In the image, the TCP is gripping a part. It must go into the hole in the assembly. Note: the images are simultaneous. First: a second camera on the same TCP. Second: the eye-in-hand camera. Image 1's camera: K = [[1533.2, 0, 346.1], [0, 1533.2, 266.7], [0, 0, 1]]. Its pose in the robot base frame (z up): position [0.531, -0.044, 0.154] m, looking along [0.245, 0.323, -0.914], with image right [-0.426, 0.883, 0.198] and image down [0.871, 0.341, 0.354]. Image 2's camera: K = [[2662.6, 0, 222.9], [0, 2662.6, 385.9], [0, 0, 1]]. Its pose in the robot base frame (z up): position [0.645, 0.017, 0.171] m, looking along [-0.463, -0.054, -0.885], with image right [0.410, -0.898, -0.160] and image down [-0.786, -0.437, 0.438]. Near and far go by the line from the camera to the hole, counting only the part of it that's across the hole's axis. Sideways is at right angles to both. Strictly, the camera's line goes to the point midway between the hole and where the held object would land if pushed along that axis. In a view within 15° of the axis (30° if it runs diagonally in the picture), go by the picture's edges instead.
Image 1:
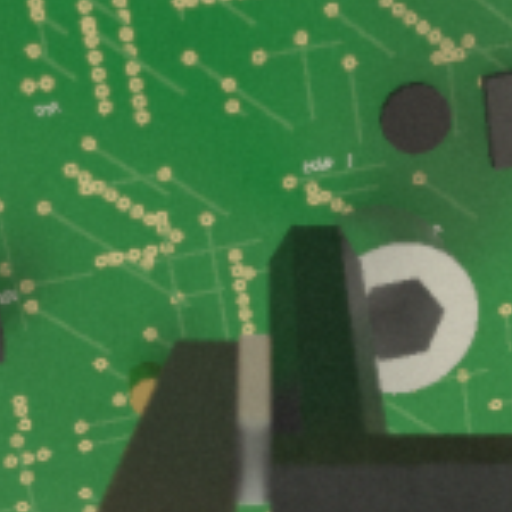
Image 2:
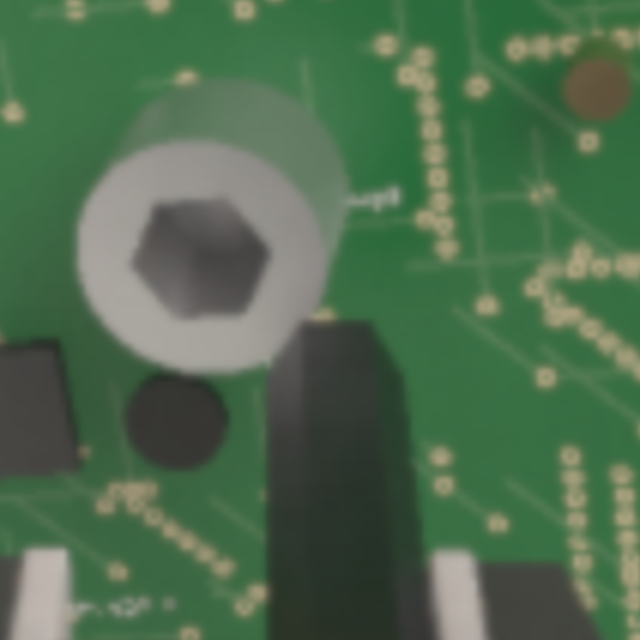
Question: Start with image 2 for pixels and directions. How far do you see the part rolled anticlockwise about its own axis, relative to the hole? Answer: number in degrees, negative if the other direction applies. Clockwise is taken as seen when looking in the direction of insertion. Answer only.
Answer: -9
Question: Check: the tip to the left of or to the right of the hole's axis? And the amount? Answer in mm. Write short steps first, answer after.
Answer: Tip at [334, 373], hole at [200, 259]
Gap along the axis ≈ 0.7 mm
Pushed straight in, it lands at [335, 368]
Its miss has a component of 163.3 px to the right
Scale that way ≈ 15.32 px/mm
Offset = 163.3 / 15.32 = 10.7 mm
So: 10.7 mm right
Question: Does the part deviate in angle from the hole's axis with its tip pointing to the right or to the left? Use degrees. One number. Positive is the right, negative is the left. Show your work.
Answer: Tip at [334, 373]
30 mm back along its center line: [347, 598]
If it were straight, that would be at [267, 607]
The difference has a component of 72.0 px to the right
At about 18.1 px/mm, that's 72.0 / 18.1 = 4.0 mm
Its tail end leans asin(4.0 / 30) = 8° that way, so its tip points to the left
So: -8
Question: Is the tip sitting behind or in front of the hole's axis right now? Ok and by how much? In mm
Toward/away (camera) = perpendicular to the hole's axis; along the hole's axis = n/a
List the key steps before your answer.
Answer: Image 2: tip at [334, 373], hole at [200, 259]
Image 1: tip at [314, 260], hole at [399, 319]
Let g be the gap along the axis, d the offset away from image 2's camera, and s the offset to the right in image 2
s ≈ 10.7 mm
In image 2 it looks 3.4 mm out along the axis: 0.43 g + 0.9 d - 0.06 s = 3.4
In image 1 it looks -9.2 mm out along the axis: 0.45 g - 0.61 d - 0.65 s = -9.2
Solving: g = 0.7 mm, d = 4.2 mm
So: 4.2 mm behind
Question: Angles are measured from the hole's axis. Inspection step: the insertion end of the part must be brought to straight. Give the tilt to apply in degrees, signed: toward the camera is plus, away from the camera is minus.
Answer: 4°
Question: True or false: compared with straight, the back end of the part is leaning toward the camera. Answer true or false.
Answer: true
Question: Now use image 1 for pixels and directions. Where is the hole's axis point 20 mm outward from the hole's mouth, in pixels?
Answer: [451, 406]
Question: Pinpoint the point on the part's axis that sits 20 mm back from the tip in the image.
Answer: [321, 349]
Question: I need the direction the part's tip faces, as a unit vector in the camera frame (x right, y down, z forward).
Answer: [-0.05, -0.38, 0.92]
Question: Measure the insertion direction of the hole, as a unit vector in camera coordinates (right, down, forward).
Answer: [-0.20, -0.35, 0.91]
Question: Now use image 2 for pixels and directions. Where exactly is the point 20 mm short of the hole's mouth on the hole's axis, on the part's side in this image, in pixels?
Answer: [143, 395]
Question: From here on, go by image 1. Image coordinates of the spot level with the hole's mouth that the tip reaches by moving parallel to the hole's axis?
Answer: [313, 257]
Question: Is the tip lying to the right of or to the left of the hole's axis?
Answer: left
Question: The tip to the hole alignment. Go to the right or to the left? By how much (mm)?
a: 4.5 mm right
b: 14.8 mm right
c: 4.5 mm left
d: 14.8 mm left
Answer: a
